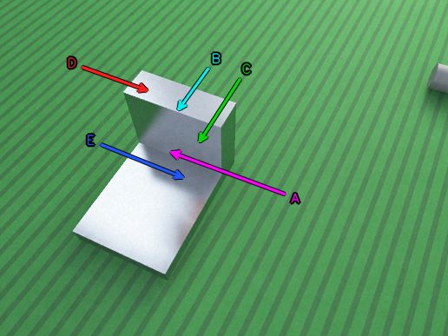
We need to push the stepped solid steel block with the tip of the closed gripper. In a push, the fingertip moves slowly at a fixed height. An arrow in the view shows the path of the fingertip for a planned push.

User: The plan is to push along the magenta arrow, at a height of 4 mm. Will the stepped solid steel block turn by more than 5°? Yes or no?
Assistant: Yes

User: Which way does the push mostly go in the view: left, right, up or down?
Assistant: left

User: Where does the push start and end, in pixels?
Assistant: From [284, 194] to [172, 152]
